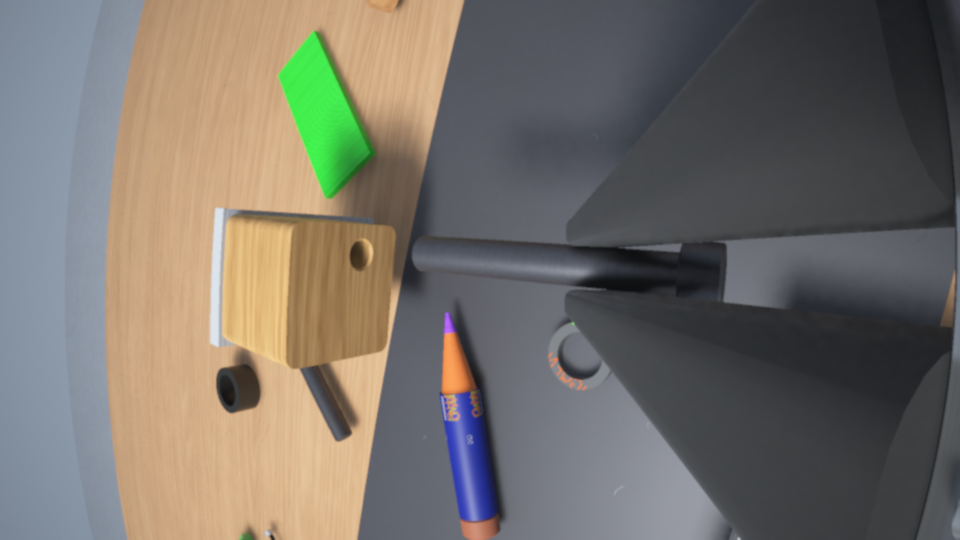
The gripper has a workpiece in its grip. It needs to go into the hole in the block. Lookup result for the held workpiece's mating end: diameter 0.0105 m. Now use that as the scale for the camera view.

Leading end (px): (420, 253)
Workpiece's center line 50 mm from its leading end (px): (581, 266)
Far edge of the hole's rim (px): (371, 256)
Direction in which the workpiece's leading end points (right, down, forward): [-0.86, -0.08, 0.50]
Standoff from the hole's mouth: 44.7 mm
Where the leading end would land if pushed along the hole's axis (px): (322, 239)

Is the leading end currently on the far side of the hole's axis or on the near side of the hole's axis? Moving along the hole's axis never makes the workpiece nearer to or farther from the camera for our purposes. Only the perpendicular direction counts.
Near side

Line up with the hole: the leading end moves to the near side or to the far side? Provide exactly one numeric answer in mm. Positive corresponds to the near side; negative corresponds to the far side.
-20.5

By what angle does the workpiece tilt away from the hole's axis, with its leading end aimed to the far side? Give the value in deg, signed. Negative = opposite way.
-2

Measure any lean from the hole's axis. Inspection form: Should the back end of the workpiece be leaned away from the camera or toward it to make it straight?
The back end should be leaned 2° toward the camera.

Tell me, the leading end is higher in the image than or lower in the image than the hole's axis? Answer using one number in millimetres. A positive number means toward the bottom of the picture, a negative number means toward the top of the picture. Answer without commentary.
-3.5

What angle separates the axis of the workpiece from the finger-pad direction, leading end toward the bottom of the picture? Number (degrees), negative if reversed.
-3

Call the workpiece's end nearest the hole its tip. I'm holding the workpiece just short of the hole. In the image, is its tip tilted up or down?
Down

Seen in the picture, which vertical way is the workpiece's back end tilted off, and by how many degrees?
Up, 3°
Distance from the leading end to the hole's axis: 20.8 mm
